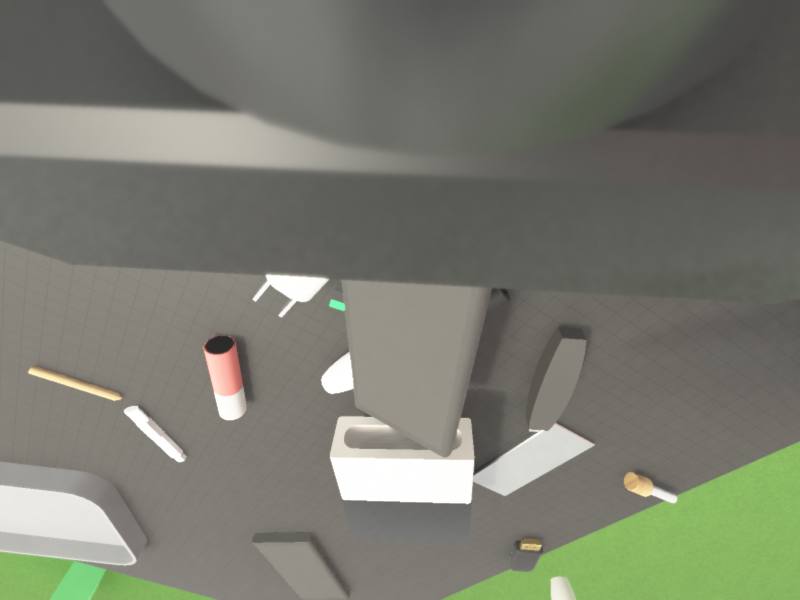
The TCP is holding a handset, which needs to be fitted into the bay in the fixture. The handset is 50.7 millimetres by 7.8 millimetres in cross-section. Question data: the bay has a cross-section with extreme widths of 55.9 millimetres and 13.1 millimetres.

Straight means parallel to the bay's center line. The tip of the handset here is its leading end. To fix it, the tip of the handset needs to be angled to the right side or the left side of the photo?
It needs to be angled to the right side.

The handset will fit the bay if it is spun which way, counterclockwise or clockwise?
counterclockwise

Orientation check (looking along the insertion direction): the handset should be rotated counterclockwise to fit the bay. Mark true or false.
True

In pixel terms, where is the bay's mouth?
(402,437)

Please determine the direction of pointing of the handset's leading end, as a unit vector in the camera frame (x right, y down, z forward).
[-0.02, 0.72, 0.70]

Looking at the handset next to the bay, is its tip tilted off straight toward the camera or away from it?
Its tip is tilted off away from the camera.

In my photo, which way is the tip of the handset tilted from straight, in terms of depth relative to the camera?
Away from the camera

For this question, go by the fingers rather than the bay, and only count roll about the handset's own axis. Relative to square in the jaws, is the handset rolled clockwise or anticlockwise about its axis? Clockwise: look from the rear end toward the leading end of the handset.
Clockwise

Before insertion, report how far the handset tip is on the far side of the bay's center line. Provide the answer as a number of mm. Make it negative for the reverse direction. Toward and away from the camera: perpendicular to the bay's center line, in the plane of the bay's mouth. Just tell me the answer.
0.5

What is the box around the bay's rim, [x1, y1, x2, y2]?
[341, 424, 462, 450]

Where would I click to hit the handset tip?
(402,424)
